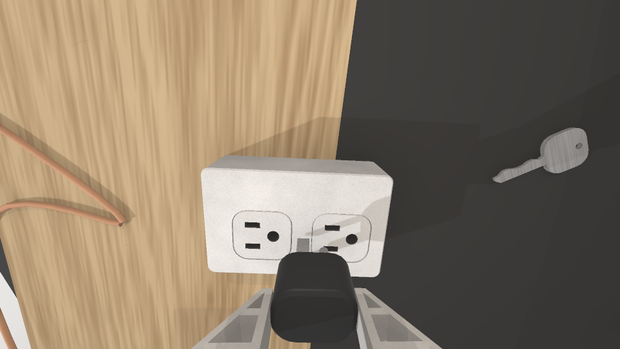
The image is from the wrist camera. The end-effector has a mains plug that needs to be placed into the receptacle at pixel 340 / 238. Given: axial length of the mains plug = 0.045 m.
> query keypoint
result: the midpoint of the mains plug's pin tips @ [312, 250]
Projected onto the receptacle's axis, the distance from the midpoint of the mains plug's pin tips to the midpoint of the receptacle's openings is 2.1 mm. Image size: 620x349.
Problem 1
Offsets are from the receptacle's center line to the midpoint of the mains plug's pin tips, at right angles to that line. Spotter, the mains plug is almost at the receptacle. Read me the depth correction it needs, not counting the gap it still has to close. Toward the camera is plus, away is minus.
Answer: +3.1 mm
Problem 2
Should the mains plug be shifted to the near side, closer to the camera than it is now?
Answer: Yes
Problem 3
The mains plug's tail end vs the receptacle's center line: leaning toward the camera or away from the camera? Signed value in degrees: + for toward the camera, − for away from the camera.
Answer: 0
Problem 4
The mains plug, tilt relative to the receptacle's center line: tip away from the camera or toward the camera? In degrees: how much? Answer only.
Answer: 0°
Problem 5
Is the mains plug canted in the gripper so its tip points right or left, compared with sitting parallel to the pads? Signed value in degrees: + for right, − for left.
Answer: 1
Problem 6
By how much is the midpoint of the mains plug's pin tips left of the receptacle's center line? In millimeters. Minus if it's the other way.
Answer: 15.9
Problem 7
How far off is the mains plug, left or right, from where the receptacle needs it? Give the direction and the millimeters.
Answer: 15.9 mm left
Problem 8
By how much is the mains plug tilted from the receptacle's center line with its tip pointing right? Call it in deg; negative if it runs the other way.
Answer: 1
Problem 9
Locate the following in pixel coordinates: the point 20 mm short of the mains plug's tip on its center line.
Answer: [313, 275]
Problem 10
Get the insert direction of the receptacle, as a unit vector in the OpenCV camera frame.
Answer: [-0.01, -0.28, 0.96]
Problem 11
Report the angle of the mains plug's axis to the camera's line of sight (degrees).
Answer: 33°
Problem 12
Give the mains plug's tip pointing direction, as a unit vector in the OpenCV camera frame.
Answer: [0.00, -0.28, 0.96]
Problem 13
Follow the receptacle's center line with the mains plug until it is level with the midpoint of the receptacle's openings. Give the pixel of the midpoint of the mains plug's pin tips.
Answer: [312, 247]
